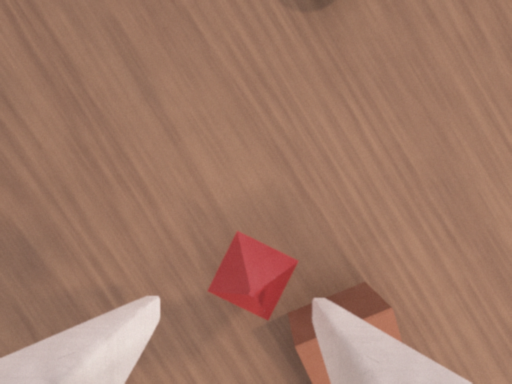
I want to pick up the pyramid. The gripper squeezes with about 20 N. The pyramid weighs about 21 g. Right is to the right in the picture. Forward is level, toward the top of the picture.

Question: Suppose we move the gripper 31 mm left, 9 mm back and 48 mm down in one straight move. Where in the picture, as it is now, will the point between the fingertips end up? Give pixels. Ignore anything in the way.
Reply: (194, 287)

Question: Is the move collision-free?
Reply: No.

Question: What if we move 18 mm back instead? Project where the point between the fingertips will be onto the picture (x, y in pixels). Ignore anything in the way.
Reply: (236, 344)

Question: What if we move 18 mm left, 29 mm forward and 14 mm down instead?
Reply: (202, 242)

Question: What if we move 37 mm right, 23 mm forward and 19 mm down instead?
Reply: (307, 250)

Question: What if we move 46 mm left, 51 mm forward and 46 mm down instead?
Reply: (168, 196)

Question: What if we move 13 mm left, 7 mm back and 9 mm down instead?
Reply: (212, 312)
